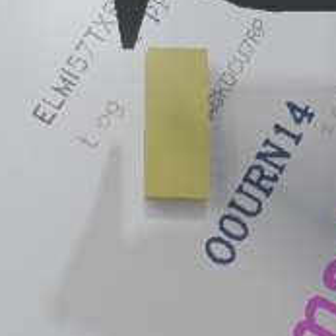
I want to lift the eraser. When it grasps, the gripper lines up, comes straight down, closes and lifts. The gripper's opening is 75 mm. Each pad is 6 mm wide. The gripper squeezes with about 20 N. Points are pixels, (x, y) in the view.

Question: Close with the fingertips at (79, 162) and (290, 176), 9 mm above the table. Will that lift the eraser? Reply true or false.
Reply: true
